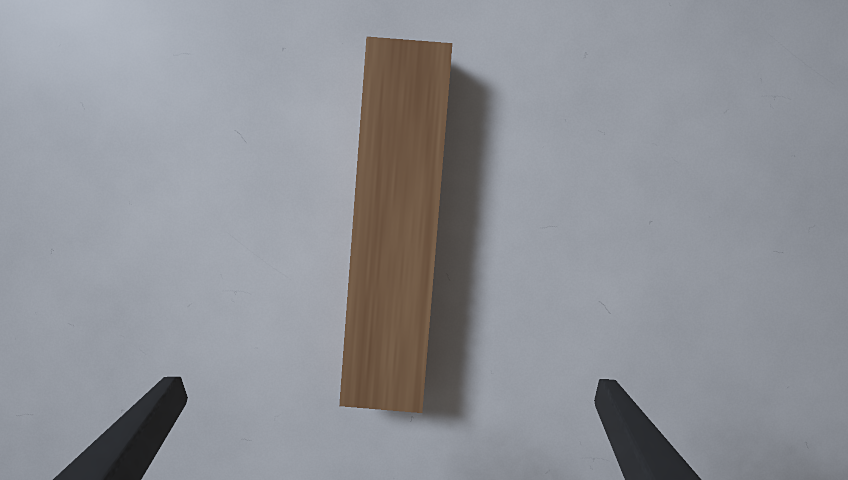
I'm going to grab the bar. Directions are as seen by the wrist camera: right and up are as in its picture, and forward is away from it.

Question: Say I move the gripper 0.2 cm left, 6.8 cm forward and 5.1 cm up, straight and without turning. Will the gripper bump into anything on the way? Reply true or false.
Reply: false
